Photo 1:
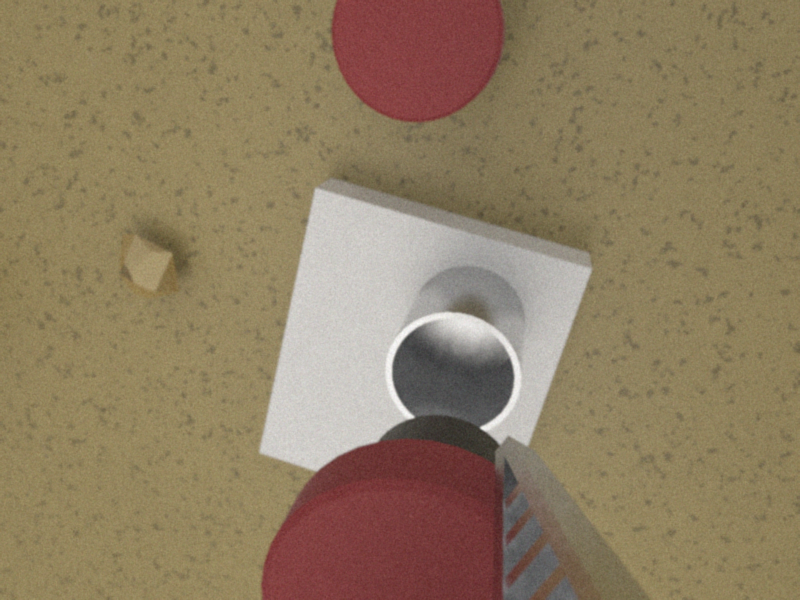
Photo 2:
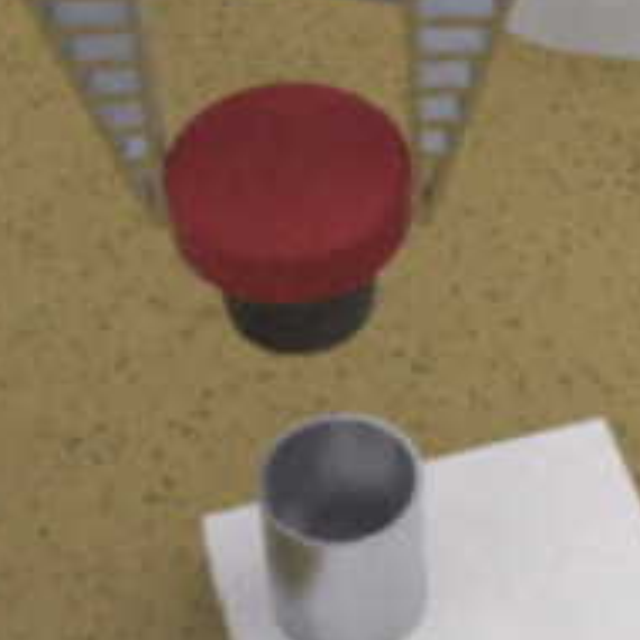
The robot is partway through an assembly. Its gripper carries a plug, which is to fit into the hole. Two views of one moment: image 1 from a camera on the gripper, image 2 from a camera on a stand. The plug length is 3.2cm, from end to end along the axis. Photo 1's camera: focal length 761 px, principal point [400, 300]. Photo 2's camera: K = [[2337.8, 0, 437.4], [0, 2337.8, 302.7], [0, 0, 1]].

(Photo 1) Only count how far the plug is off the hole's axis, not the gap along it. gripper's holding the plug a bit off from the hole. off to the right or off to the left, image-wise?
to the right
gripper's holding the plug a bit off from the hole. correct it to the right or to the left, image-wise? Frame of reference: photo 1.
to the left
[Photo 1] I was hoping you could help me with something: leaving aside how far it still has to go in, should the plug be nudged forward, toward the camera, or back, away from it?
back
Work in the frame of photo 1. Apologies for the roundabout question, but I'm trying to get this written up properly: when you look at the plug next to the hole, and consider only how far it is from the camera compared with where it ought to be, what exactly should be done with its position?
Move it farther from the camera
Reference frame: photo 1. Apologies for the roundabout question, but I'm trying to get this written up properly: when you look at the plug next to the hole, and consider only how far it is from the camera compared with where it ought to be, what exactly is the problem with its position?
It's too close to the camera
